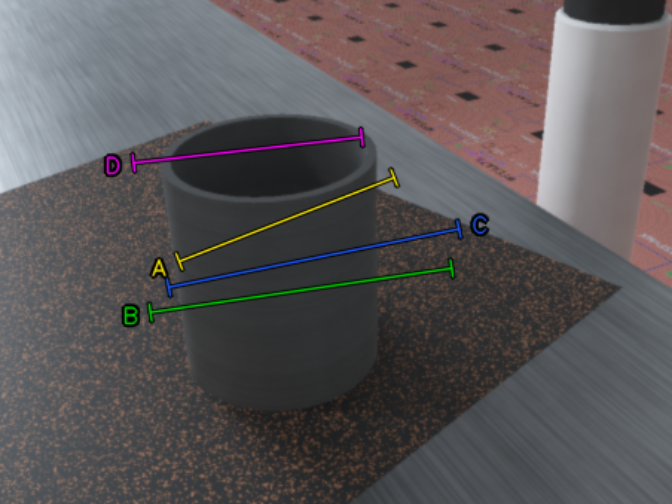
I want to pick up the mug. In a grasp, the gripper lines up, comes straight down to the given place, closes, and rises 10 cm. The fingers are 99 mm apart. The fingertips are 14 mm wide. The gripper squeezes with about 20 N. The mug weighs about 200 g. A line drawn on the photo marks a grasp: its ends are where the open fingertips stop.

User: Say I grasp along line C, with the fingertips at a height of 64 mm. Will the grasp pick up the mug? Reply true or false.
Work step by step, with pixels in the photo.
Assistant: Open fingertips: (168, 287) and (459, 229)
Way in: clear.
The fingers overlap it by 21 mm from their tips.
They only catch its edge, so the first finger pushes it aside.
Answer: false
